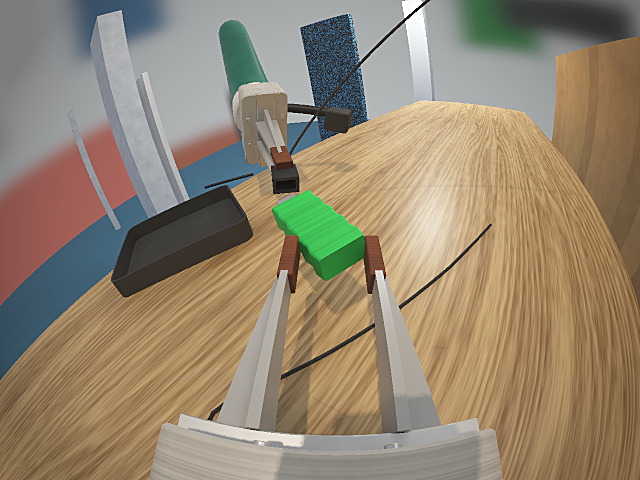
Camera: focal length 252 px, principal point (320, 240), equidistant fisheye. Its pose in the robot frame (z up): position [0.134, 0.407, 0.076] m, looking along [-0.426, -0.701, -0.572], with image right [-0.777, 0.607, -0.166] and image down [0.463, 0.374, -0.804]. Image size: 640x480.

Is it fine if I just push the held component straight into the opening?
Not yet. Tilt the held component's rear end 19° left, pivoting on its tip. Turn it 13° clockwise, as seen from its rear end. Move the held component 2 mm right and 2 mm towards the camera. Then guide it straight in.

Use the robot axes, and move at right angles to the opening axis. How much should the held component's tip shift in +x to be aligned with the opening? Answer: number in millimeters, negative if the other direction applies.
-2

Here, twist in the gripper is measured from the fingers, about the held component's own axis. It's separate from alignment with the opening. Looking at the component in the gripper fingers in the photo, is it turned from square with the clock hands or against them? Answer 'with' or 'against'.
against

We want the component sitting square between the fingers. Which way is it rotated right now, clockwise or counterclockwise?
Right now it's rotated counterclockwise, by 11°.

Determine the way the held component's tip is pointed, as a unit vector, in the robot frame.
[-0.14, -0.98, 0.10]

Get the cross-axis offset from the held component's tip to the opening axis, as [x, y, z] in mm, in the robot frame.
[-2.0, 1.2, 2.1]

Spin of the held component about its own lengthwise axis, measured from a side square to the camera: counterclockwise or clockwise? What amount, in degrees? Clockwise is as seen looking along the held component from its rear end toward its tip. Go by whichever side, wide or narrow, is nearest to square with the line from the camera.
Clockwise, 23°

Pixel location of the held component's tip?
(286, 201)

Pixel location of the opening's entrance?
(286, 185)

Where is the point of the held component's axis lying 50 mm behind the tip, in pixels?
(320, 234)

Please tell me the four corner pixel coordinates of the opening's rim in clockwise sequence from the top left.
(275, 181), (296, 179), (296, 189), (276, 191)

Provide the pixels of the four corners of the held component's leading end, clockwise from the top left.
(276, 201), (293, 193), (295, 200), (279, 208)

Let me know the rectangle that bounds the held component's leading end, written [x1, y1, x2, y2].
[276, 193, 295, 208]

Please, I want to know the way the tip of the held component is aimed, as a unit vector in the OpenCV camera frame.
[-0.51, -0.52, 0.69]

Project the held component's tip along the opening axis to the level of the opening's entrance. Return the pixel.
(283, 188)

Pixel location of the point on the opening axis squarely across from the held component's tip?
(288, 198)

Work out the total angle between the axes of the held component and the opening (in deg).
19°
